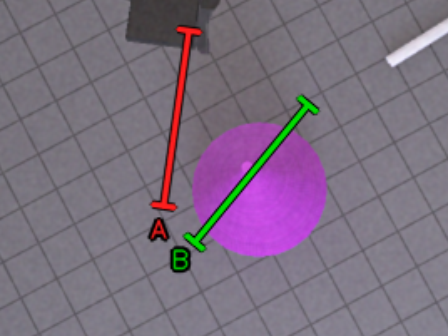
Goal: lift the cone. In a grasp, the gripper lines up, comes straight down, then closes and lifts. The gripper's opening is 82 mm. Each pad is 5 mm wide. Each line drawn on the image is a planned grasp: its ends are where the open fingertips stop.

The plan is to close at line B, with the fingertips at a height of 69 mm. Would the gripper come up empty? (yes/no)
no
